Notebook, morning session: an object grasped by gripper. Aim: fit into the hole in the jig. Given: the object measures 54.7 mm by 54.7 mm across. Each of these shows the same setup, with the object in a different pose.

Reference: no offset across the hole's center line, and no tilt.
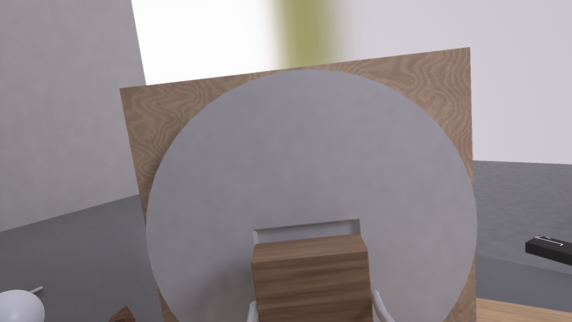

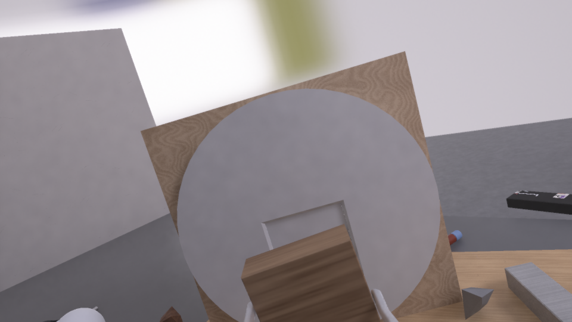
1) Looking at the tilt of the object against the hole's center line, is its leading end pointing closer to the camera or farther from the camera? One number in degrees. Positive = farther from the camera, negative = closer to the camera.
0
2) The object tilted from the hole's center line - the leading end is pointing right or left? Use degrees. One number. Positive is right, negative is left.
0
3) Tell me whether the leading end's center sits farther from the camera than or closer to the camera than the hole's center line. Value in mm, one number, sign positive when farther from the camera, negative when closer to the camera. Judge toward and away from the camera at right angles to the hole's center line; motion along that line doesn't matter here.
-8.8
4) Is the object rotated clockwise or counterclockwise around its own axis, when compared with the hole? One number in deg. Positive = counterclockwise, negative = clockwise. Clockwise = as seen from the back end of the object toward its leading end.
5
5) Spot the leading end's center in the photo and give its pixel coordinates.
[312, 286]

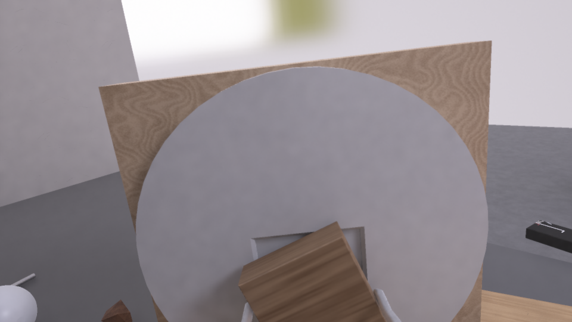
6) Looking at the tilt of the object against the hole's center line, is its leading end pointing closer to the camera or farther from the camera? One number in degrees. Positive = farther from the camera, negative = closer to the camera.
6
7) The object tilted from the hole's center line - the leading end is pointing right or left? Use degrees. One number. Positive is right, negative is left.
0
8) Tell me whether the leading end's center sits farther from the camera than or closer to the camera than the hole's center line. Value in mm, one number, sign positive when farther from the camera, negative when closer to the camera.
-0.3
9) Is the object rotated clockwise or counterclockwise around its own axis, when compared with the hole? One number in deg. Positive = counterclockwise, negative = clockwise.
21
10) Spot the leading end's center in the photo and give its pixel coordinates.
[312, 286]

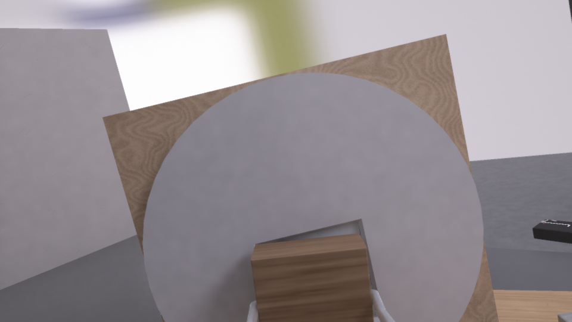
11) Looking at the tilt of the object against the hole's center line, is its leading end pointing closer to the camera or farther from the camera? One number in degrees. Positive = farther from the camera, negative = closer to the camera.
0
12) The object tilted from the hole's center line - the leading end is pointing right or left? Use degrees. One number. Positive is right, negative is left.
2
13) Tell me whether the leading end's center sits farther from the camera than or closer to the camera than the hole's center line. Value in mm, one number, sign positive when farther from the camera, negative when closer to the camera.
-1.0
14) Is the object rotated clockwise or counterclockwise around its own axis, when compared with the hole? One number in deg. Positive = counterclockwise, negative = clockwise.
-7
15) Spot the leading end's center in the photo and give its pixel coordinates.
[312, 287]

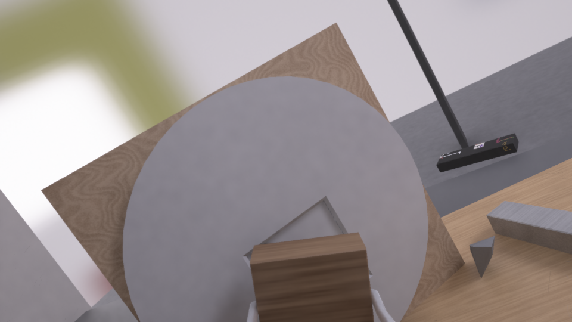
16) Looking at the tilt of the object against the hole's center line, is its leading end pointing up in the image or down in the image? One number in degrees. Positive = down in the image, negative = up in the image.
-10
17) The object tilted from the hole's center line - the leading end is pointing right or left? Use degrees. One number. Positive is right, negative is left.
19
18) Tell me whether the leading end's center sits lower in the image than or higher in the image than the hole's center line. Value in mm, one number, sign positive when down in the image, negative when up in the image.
4.8
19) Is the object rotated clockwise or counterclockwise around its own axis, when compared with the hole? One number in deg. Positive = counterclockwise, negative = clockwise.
-23
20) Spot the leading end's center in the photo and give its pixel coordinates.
[312, 286]

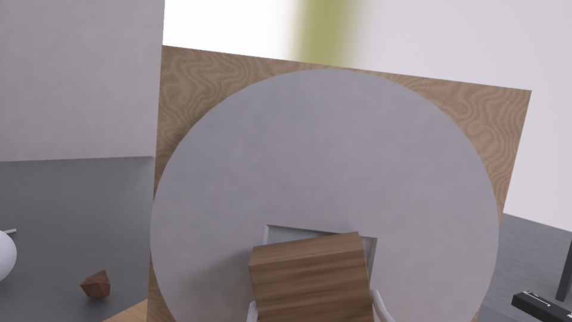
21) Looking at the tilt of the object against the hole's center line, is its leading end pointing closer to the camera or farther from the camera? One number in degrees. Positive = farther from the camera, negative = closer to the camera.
0
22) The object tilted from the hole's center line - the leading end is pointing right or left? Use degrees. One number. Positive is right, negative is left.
1
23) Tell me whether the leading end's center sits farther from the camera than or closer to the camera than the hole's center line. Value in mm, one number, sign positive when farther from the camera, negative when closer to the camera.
-0.2
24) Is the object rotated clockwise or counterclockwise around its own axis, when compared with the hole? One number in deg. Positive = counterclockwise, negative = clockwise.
16
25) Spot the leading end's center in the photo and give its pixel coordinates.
[313, 286]

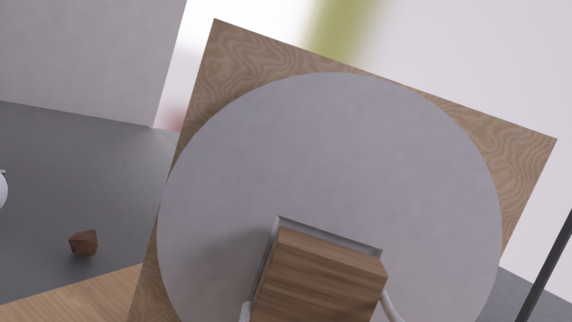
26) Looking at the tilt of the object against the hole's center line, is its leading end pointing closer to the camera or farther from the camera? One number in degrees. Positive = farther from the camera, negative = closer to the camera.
0
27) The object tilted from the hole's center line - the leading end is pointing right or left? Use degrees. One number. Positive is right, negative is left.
0
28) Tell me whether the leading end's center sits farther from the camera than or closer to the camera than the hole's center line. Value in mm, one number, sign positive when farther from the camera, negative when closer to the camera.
-0.1
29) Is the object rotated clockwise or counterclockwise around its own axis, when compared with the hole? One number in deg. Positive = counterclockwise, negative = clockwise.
0
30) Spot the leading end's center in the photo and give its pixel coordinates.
[312, 286]

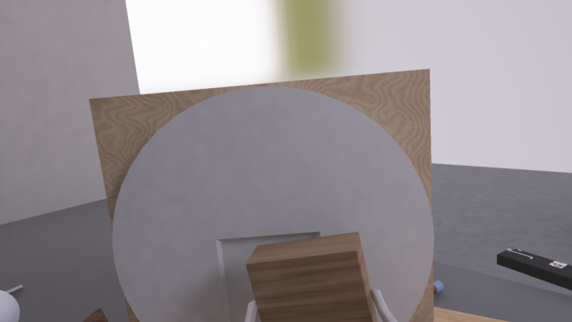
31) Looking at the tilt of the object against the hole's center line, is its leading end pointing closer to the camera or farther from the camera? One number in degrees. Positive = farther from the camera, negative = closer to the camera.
-1
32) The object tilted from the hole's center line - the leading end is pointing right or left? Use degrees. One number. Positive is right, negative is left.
12
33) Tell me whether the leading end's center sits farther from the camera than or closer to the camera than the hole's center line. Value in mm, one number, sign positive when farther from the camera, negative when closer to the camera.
-8.4
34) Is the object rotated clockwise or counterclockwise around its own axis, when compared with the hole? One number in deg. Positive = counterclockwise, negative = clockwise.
9
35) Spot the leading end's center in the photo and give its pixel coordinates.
[317, 286]
